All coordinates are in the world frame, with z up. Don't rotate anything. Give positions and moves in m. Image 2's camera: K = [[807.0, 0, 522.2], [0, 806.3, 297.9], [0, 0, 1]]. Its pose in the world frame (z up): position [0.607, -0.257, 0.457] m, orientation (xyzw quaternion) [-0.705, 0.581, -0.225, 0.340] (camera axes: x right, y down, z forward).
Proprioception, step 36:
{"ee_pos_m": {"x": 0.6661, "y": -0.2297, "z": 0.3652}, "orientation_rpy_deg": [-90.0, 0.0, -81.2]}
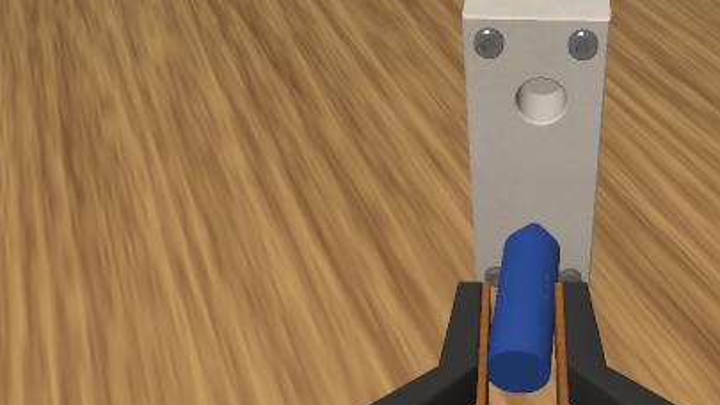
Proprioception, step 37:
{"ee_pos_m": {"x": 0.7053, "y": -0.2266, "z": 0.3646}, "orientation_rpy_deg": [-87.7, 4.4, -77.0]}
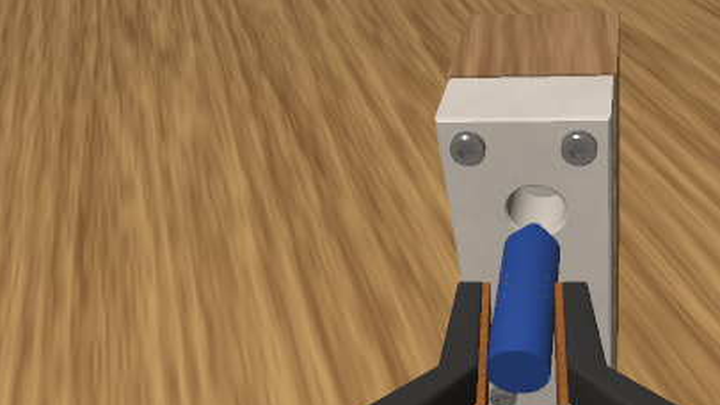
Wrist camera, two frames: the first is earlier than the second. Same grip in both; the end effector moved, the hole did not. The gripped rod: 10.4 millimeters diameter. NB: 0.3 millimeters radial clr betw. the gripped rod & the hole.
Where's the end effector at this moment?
{"x": 0.7053, "y": -0.2266, "z": 0.3646}
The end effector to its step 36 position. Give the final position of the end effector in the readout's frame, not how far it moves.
{"x": 0.6661, "y": -0.2297, "z": 0.3652}
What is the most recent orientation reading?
[-87.7, 4.4, -77.0]
